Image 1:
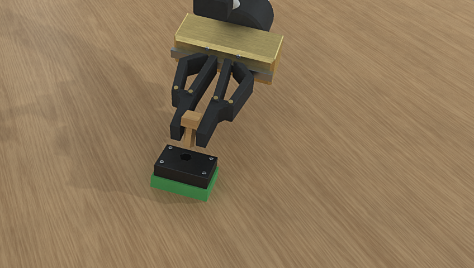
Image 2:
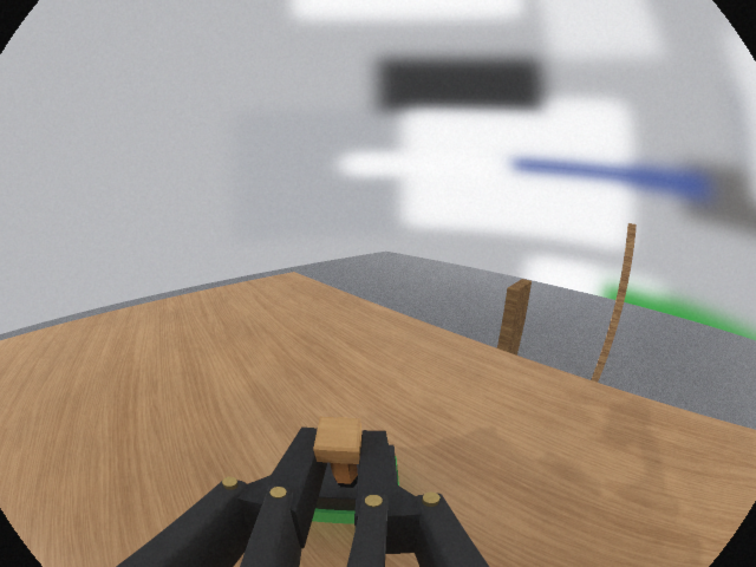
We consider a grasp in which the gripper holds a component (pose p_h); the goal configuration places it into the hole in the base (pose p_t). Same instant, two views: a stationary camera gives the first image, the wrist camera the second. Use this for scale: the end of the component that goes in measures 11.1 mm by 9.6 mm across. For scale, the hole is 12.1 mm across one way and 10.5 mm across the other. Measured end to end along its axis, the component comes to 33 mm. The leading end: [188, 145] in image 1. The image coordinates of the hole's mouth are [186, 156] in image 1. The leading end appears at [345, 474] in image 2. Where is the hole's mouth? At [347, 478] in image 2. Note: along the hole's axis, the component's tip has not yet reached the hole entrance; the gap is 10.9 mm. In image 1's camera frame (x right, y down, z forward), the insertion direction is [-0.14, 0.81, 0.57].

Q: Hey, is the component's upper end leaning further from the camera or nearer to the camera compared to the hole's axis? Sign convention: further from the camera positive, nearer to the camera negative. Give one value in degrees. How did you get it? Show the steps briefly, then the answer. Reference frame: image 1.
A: If it were straight, the component would be seen about 53° from end-on
It's seen about 58° from end-on
Its upper end leans 58 - 53 = 5° further from the camera, so its leading end points nearer to the camera
So: 5

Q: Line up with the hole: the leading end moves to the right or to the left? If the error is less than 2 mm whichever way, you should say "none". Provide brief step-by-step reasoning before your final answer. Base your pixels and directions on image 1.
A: Leading end at [188, 145], hole at [186, 156]
Gap along the axis ≈ 10.9 mm
Pushed straight in, it lands at [187, 153]
Its miss has a component of 1.3 px to the right
Scale that way ≈ 1.04 px/mm
Offset = 1.3 / 1.04 = 1.2 mm
So: none

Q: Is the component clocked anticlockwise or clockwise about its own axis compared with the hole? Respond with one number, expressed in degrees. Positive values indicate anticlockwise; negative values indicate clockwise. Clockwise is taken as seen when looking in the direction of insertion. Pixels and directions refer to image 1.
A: -1

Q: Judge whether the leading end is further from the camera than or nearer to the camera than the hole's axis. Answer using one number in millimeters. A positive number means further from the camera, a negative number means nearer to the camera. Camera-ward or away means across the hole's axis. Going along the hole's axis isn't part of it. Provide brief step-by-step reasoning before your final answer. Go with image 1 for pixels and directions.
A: Image 1: leading end at [188, 145], hole at [186, 156]
Image 2: leading end at [345, 474], hole at [347, 478]
Let g be the gap along the axis, d the offset away from image 1's camera, and s the offset to the right in image 1
s ≈ 1.2 mm
In image 1 it looks 11.4 mm out along the axis: 0.78 g + 0.62 d = 11.4
In image 2 it looks 2.0 mm out along the axis: 0.54 g - 0.83 d - 0.09 s = 2.0
Solving: g = 11.0 mm, d = 4.6 mm
So: 4.6
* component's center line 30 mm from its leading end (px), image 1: [192, 117]
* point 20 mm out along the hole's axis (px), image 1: [187, 140]
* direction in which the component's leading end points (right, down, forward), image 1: [-0.16, 0.86, 0.49]
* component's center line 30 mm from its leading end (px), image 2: [338, 436]
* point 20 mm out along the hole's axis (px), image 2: [344, 454]
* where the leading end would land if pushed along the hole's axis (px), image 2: [346, 486]

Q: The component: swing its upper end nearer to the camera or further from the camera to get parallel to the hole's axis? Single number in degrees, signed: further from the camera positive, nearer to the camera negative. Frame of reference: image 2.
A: 5

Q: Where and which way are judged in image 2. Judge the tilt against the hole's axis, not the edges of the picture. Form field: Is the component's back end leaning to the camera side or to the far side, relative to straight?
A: The back end leans 5° to the camera side.

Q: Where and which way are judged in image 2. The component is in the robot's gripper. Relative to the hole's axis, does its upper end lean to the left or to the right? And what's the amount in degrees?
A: left, 1°

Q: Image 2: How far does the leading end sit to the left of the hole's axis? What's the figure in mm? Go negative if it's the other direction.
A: 0.8
